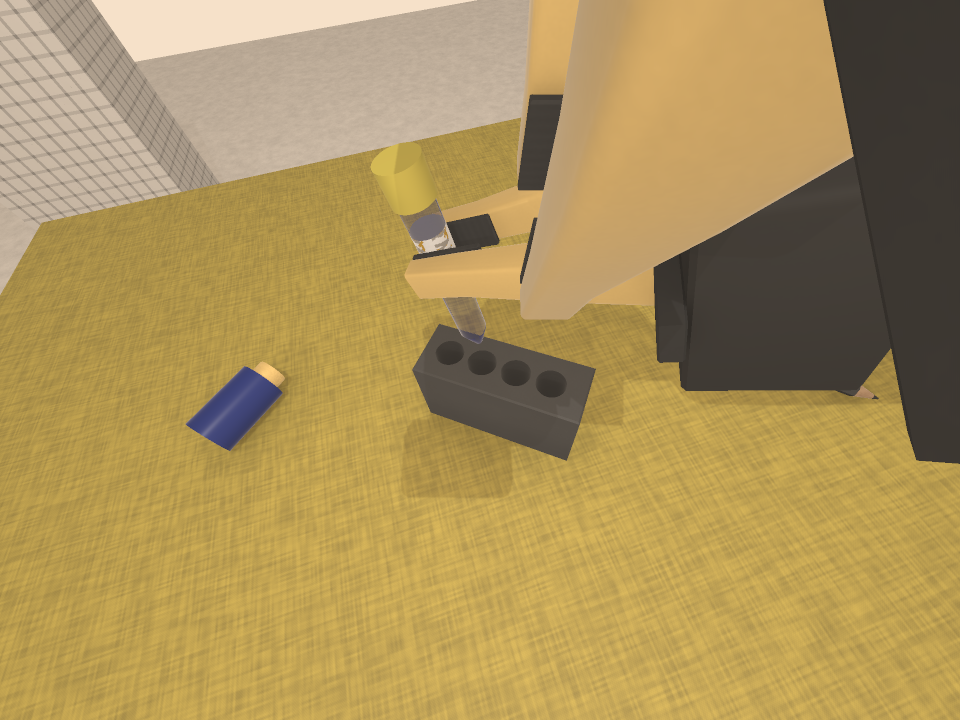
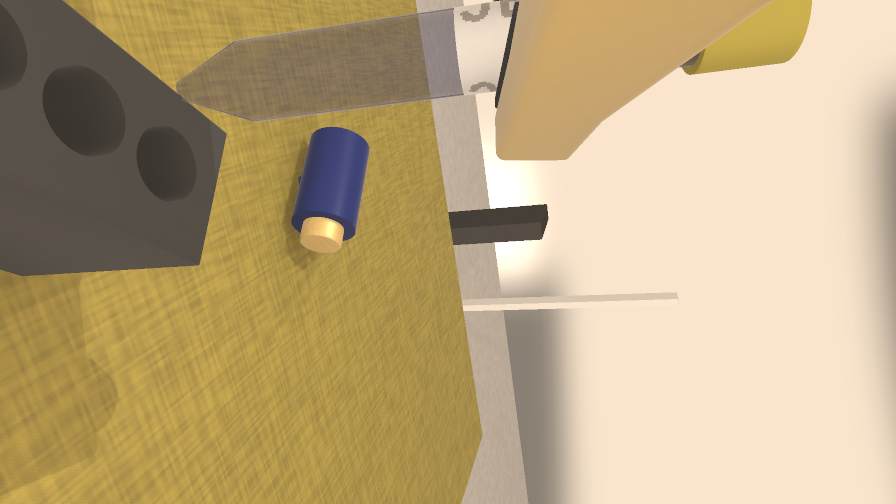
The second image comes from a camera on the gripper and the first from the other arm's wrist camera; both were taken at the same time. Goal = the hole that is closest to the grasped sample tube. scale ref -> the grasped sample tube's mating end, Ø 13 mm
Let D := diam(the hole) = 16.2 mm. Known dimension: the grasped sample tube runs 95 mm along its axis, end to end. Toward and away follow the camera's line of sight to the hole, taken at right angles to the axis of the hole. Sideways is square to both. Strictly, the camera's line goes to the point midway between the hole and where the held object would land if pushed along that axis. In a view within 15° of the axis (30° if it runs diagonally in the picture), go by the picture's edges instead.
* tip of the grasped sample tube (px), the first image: (479, 341)
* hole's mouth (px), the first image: (482, 362)
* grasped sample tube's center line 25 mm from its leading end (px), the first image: (464, 310)
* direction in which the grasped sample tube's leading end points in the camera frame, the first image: [0.23, 0.50, 0.83]
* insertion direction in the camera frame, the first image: [0.06, 0.54, 0.84]
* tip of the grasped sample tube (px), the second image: (182, 90)
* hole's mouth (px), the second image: (87, 111)
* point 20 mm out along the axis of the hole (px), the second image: (178, 96)
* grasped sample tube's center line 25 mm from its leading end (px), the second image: (325, 71)
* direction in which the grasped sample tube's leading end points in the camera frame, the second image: [-0.99, 0.09, 0.12]
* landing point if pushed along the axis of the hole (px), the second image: (86, 107)
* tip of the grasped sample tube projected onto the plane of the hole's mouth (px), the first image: (482, 363)
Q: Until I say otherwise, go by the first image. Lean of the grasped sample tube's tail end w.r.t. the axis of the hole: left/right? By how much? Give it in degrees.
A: left, 10°
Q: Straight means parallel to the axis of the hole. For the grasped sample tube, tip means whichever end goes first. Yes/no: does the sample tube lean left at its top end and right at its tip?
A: yes
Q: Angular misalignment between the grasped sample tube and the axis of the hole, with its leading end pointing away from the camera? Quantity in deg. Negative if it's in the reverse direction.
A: 1
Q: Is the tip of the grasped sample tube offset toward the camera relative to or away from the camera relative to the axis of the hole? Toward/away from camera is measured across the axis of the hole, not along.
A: toward
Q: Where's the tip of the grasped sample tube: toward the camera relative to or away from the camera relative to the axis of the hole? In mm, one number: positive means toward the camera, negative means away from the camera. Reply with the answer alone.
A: 0.8
